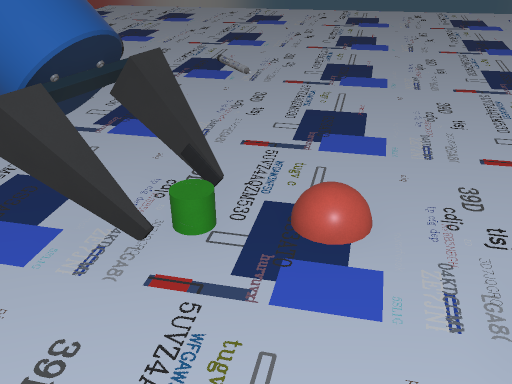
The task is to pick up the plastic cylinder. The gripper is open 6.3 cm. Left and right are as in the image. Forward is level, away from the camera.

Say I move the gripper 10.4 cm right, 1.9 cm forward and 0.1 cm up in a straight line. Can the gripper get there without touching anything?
No
